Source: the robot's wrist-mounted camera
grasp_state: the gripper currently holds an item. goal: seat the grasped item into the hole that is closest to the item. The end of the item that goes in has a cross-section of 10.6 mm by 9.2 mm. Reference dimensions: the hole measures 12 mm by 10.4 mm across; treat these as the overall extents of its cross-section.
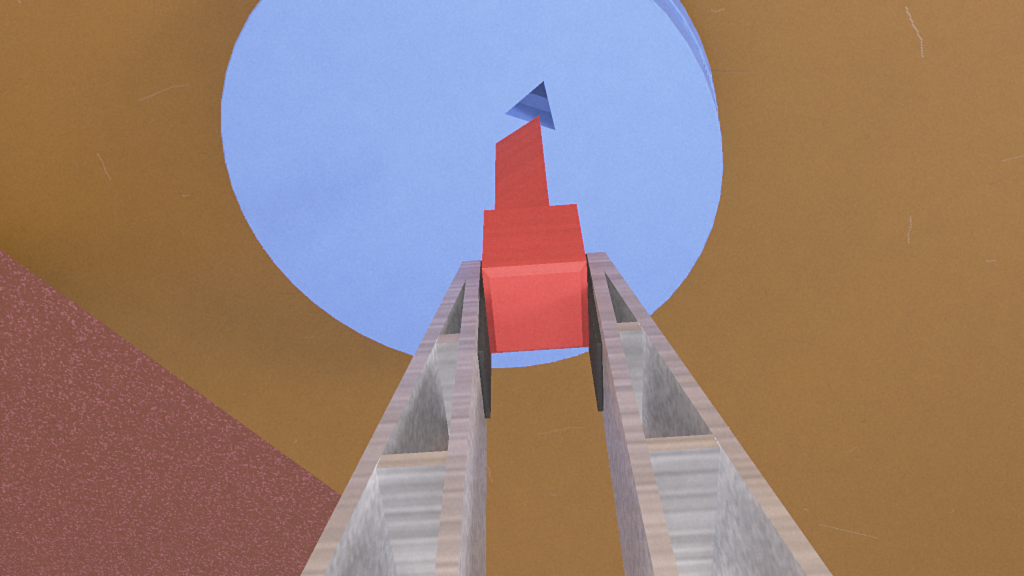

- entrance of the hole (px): (534, 108)
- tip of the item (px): (525, 140)
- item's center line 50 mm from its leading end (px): (533, 263)
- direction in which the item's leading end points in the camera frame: [-0.01, -0.52, 0.86]
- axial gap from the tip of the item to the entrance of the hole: 21.7 mm
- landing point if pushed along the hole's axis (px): (537, 96)
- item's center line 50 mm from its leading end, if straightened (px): (488, 286)
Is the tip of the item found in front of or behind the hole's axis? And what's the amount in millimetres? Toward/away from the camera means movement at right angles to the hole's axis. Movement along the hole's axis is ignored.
in front, 3.0 mm
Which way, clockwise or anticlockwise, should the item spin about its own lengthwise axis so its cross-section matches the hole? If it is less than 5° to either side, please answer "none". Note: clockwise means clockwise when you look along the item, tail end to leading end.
anticlockwise
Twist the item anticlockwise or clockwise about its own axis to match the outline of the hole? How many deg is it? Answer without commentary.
anticlockwise, 10°
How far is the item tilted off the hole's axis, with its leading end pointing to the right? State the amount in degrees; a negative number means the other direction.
-7
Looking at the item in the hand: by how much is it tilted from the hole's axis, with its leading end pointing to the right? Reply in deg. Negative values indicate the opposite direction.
-7
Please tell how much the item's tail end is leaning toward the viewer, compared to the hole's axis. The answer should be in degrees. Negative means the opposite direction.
7
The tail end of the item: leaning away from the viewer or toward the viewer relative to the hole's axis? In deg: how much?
toward, 7°
